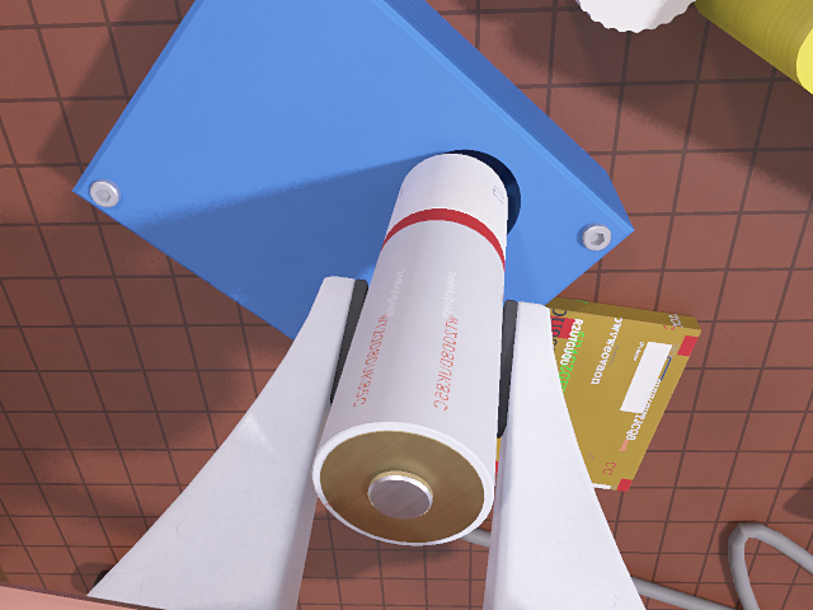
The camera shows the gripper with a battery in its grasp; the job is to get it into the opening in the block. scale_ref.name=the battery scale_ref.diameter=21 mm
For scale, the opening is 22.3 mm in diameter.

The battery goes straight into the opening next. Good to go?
Not yet. Tilt the battery's back end 5° right, pivoting on its leading end. Shift the battery 2 mm right and 1 mm away from the camera. Then push it straight in.
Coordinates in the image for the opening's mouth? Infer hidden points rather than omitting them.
(463, 204)
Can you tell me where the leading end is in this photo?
(452, 203)
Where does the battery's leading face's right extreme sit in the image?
(507, 203)
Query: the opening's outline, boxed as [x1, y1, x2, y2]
[406, 149, 520, 254]
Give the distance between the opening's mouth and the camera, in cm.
14.1 cm
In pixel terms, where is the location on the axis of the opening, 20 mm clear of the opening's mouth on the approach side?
(465, 255)
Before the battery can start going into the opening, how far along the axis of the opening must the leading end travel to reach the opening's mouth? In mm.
1 mm
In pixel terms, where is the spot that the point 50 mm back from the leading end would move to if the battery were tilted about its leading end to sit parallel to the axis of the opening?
(456, 365)
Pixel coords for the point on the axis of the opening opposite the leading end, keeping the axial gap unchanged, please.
(463, 206)
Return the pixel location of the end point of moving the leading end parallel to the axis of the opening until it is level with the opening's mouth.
(452, 201)
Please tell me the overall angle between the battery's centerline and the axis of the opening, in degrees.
6°
